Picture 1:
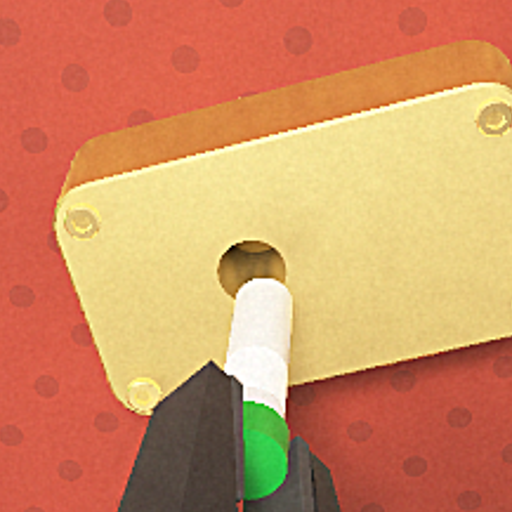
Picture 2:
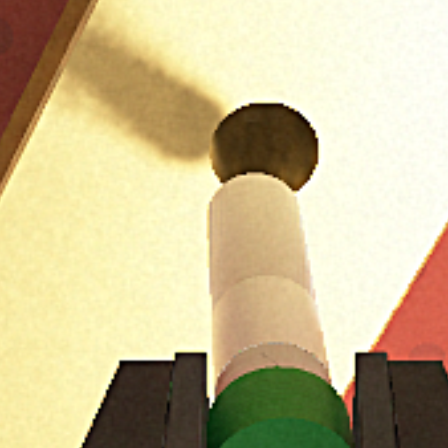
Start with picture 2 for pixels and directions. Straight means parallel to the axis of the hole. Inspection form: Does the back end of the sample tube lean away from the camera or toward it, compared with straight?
The back end leans 2° toward the camera.

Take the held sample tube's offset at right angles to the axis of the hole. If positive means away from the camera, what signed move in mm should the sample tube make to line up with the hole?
-1 mm

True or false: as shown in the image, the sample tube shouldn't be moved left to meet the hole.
True

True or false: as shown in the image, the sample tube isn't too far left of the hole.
False

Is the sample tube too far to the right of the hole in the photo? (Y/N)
N
